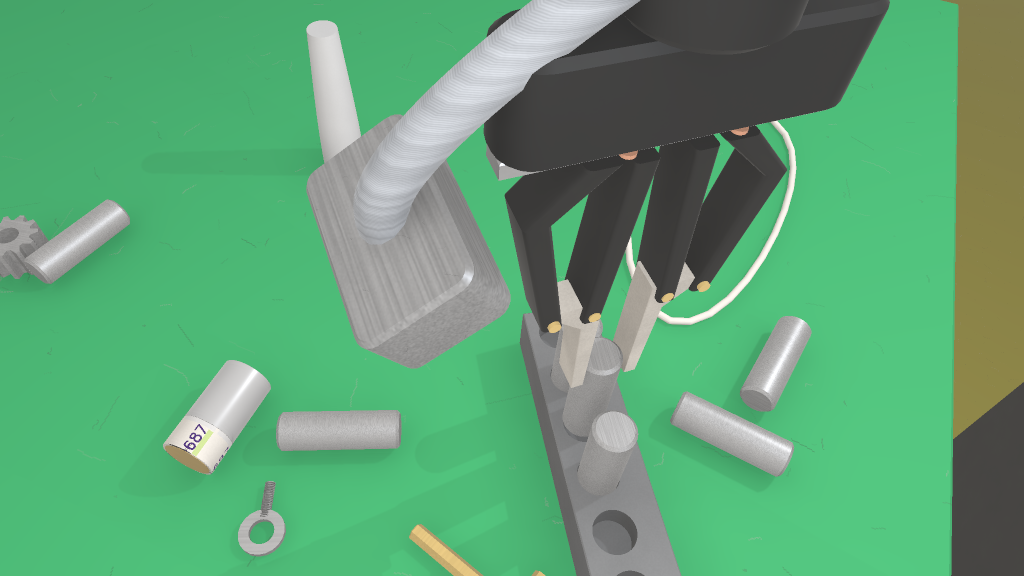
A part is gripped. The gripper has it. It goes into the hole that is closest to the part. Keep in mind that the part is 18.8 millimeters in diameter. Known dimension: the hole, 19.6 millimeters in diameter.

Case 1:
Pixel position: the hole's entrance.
(583, 423)
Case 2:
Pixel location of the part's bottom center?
(581, 419)
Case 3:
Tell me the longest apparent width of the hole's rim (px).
42 px
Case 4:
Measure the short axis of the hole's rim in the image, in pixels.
36 px
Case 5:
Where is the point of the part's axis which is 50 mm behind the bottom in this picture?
(597, 364)
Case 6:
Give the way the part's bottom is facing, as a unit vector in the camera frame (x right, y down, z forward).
[-0.05, 0.61, 0.79]
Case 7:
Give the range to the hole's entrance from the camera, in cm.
34.4 cm
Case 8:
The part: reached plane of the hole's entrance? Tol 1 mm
Yes
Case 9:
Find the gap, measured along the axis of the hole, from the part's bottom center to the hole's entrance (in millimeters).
0 mm
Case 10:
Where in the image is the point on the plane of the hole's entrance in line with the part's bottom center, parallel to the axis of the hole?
(581, 420)
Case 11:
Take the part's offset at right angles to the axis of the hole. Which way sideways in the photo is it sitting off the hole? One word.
left
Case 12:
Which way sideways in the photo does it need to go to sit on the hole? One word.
right
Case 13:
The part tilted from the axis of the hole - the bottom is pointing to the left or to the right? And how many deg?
0 deg
